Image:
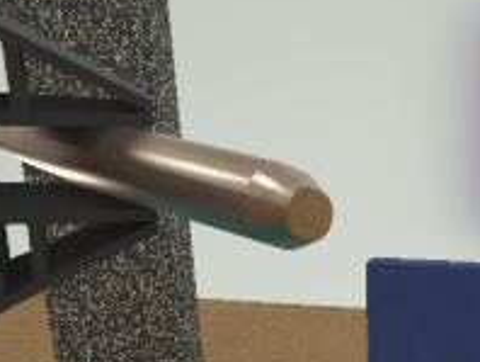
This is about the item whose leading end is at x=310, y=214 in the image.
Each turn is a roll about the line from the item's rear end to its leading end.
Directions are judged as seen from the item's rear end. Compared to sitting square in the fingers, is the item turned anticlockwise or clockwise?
anticlockwise

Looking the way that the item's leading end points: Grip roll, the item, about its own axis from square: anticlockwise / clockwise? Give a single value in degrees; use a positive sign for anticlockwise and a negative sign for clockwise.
20

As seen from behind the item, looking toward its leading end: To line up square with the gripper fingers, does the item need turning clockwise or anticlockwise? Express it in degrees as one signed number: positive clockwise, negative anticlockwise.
20

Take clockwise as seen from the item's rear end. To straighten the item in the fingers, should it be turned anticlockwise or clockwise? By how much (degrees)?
clockwise, 20°
